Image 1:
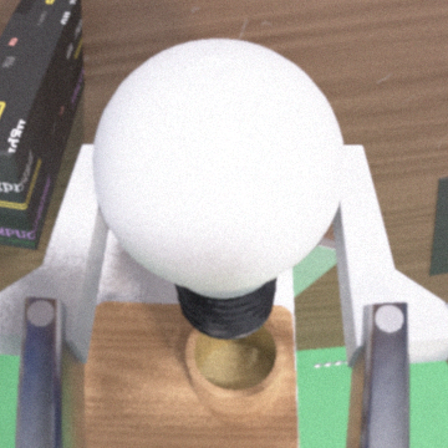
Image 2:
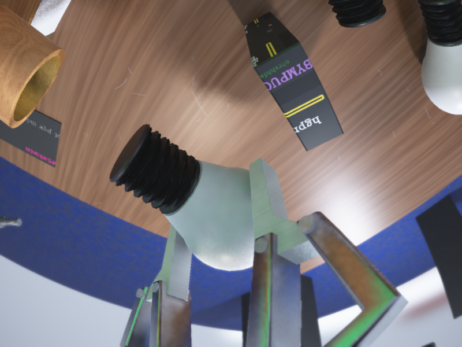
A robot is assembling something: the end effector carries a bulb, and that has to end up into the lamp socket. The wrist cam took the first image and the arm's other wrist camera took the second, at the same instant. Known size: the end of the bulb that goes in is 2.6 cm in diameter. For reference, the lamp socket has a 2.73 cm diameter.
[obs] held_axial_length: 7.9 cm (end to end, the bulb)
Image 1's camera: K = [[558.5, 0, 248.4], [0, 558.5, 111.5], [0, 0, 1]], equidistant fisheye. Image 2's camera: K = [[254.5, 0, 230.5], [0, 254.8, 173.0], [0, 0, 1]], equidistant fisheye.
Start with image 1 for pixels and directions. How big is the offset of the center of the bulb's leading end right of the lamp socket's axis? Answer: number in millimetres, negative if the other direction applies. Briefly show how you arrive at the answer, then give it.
Leading end at (227, 298), lamp socket at (235, 352)
Gap along the axis ≈ 41.5 mm
Pushed straight in, it lands at (231, 353)
Its miss has a component of 4.0 px left
Scale that way ≈ 3.04 px/mm
Offset = 4.0 / 3.04 = 1.3 mm
Answer: -1.3
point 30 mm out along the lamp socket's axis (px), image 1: (233, 314)
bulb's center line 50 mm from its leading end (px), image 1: (219, 182)
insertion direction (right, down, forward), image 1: [0.00, 0.72, 0.70]
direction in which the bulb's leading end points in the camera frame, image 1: [0.00, 0.72, 0.70]
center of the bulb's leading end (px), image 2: (126, 151)
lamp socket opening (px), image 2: (37, 88)
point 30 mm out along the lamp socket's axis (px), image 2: (100, 134)
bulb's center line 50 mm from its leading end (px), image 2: (223, 213)
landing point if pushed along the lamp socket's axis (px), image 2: (37, 86)
